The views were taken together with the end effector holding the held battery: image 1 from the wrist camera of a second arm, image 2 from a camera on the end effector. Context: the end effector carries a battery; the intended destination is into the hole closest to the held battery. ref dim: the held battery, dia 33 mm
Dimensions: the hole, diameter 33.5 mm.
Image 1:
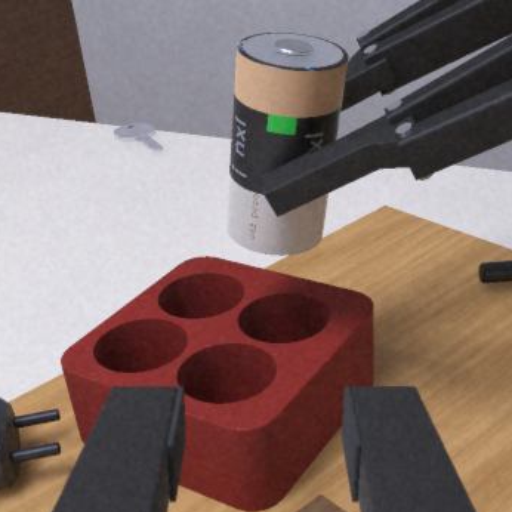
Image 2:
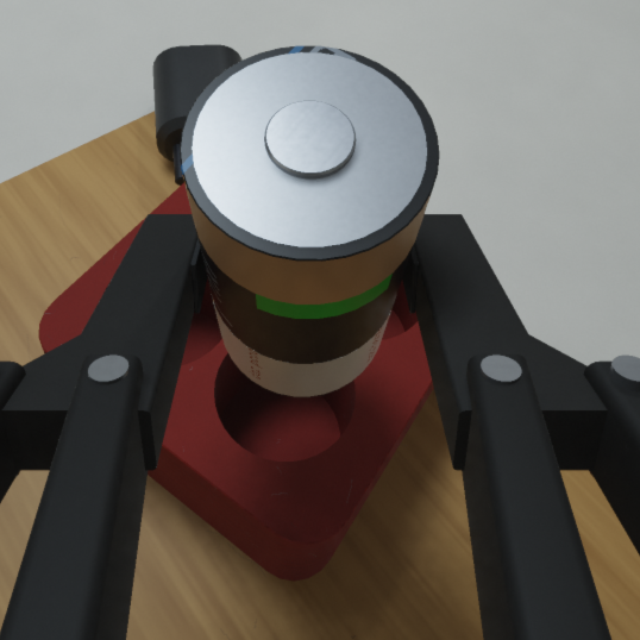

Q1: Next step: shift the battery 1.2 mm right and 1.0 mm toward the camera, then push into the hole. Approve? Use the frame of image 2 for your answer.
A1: No. That move goes the wrong way. Swing the battery's top 2° right and 9° away from the camera, pivoting on its tip. Shift the battery 1.2 mm left and 1.0 mm toward the camera. Then push it straight in.
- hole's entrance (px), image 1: (283, 317)
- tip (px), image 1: (274, 230)
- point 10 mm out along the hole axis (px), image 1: (281, 293)
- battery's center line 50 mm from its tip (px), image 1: (289, 86)
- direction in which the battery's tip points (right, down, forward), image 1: [-0.08, 0.79, 0.61]
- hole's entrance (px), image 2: (285, 389)
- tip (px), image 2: (302, 313)
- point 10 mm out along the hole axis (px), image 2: (288, 370)
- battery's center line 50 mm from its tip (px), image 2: (307, 185)
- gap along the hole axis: 34.3 mm
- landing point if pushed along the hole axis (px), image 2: (290, 386)
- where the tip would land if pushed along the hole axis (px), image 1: (281, 315)
